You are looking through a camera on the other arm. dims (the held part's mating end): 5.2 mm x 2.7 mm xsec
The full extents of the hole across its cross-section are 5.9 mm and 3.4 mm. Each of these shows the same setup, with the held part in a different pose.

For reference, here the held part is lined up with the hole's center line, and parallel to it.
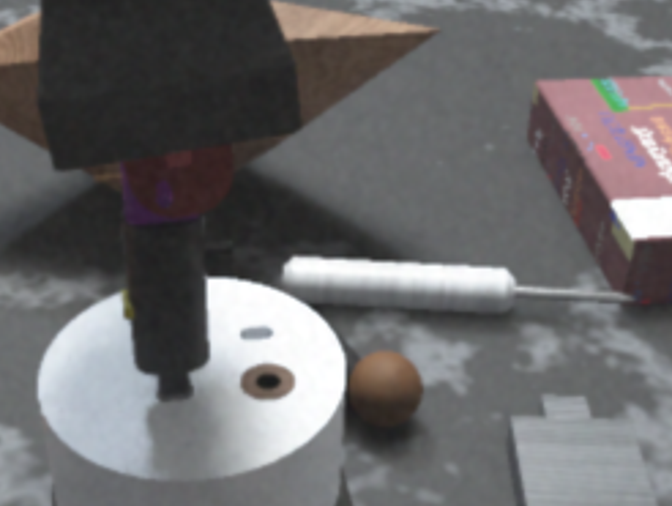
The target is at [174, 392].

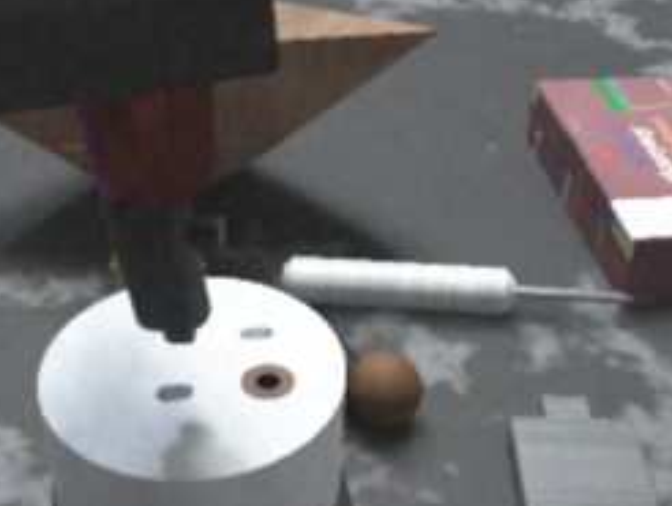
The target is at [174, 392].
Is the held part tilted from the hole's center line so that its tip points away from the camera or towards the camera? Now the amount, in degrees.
13.2° away
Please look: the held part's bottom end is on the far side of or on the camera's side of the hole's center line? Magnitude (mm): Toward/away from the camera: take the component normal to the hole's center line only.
0.1 mm to the far side
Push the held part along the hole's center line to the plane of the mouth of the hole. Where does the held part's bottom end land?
[183, 391]

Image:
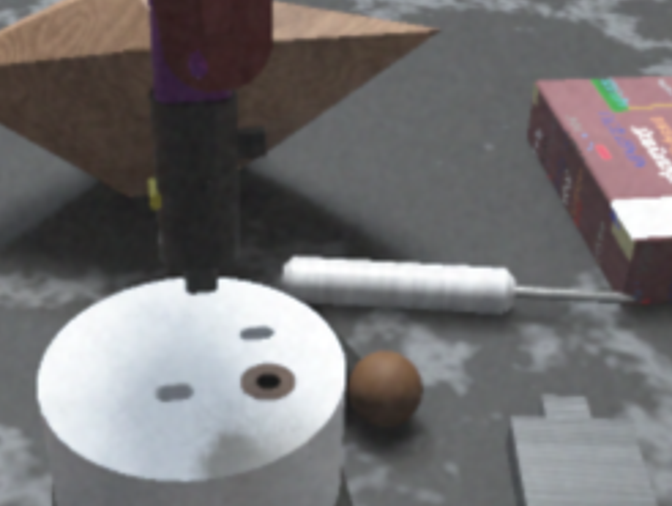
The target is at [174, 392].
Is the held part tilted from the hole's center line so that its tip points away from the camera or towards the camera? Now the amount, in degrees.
0.7° away
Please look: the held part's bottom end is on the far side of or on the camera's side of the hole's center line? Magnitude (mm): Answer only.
2.4 mm to the far side
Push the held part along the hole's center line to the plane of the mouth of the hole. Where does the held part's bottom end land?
[205, 379]

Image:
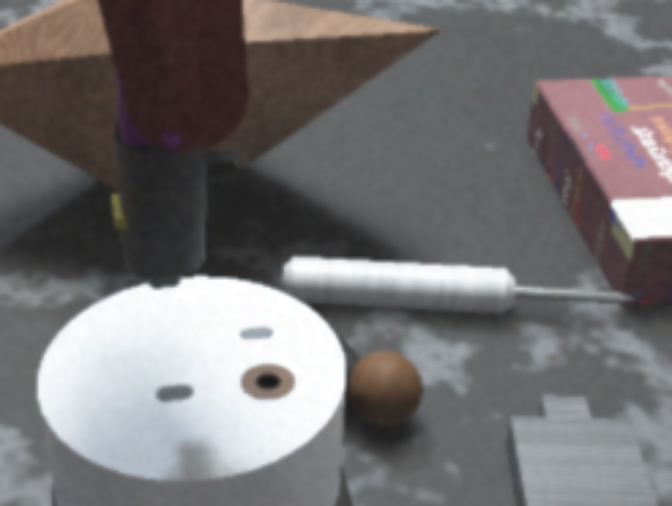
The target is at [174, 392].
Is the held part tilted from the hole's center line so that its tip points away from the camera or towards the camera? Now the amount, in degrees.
18.0° away
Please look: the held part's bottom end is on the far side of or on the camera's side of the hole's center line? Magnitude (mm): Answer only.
2.7 mm to the far side
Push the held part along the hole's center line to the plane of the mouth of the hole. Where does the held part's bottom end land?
[171, 381]

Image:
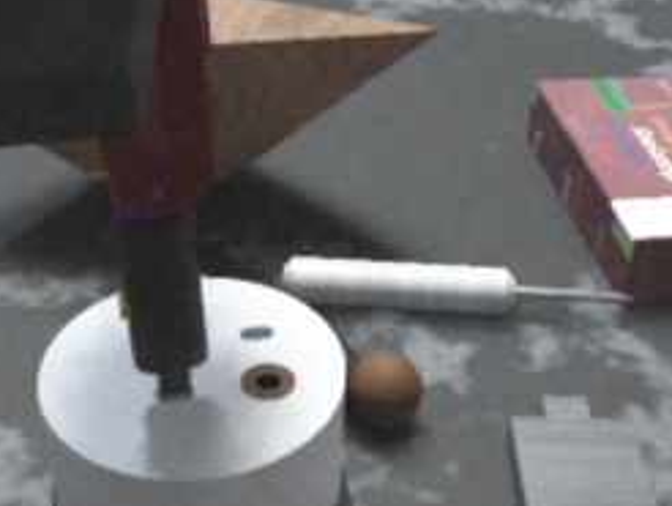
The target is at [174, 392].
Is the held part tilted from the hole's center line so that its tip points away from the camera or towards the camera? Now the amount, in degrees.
2.0° towards
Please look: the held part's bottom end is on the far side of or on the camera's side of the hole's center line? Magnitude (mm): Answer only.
0.1 mm to the camera's side
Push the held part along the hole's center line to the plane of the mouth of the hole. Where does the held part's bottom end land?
[175, 392]
